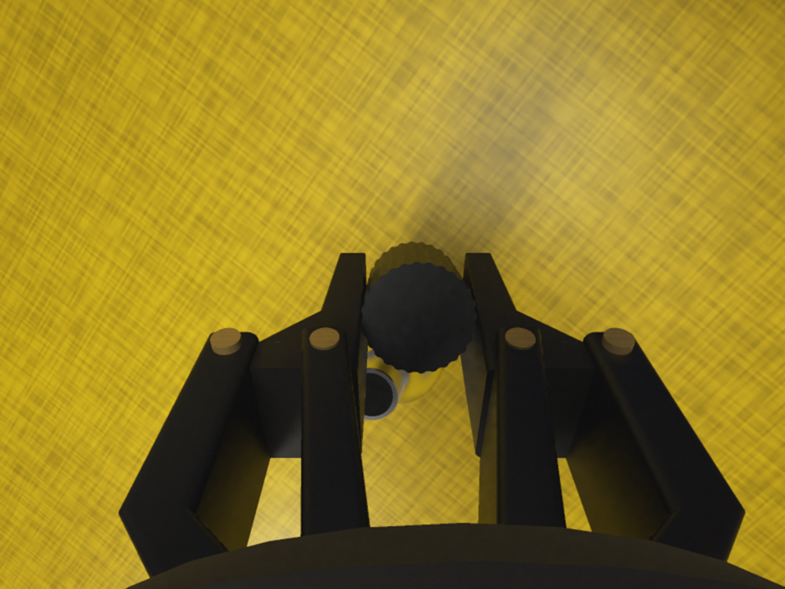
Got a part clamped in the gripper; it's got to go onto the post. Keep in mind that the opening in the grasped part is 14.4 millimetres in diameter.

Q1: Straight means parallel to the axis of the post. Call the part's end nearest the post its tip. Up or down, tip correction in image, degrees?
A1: Down 2°
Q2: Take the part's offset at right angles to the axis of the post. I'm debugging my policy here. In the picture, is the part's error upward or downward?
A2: Upward
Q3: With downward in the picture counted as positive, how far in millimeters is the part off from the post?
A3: -28 mm
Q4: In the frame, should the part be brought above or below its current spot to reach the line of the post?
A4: Below
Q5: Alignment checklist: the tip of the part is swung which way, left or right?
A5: left
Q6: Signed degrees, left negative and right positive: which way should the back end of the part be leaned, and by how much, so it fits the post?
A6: -10°
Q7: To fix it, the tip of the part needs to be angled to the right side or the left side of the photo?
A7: It needs to be angled to the right side.
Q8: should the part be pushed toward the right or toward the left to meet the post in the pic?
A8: toward the left
